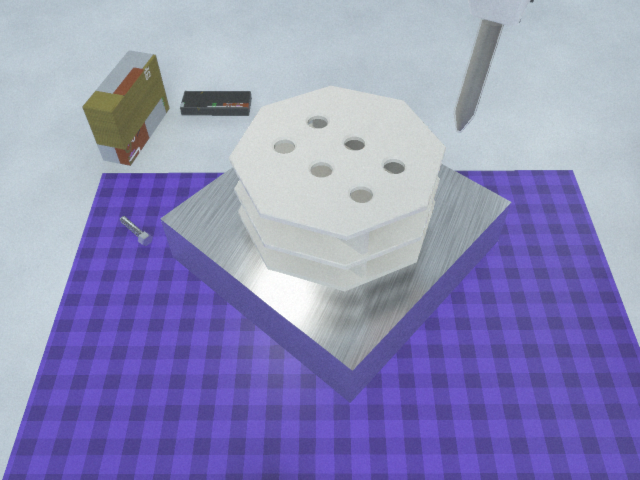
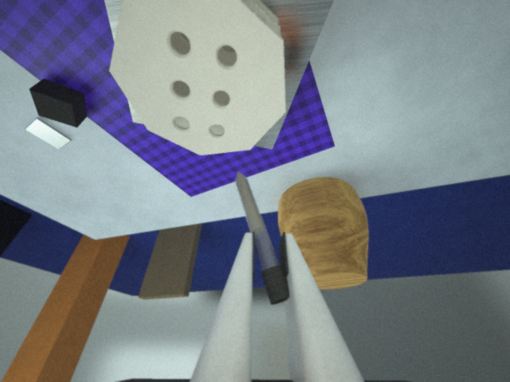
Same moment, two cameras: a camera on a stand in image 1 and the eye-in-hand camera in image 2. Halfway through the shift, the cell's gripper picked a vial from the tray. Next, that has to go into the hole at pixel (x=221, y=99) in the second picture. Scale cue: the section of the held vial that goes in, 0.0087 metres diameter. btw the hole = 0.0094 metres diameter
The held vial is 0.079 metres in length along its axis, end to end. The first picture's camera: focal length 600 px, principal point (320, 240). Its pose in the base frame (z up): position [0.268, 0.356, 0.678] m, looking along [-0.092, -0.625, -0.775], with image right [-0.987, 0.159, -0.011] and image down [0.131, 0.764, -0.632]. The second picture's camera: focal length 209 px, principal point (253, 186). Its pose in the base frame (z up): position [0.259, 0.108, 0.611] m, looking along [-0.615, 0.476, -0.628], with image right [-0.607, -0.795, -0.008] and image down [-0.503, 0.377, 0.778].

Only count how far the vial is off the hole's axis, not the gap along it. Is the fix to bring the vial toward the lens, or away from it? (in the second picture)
Toward the lens, 40 mm.

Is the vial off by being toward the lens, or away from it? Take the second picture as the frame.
Away from the lens, 40 mm.

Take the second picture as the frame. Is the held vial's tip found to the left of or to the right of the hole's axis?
Right

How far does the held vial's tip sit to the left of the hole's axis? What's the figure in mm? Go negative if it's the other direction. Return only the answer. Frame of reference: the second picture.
-15

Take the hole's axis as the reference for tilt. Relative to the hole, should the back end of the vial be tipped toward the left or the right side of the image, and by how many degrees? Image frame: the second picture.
Toward the left side, 17 degrees

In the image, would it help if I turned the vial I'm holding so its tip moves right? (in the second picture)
Yes
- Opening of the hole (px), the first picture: (354, 141)
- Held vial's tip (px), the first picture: (458, 131)
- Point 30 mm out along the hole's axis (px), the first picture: (357, 85)
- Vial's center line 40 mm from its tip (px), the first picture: (488, 33)
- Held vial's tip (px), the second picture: (238, 172)
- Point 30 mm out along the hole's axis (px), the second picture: (215, 132)
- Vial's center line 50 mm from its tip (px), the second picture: (261, 240)
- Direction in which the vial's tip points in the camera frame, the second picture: [-0.29, -0.76, 0.59]
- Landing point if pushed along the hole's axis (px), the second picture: (239, 155)
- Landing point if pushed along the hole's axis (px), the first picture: (452, 161)

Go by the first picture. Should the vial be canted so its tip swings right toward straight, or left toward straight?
Right

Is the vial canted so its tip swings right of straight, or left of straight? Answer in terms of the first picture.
Left
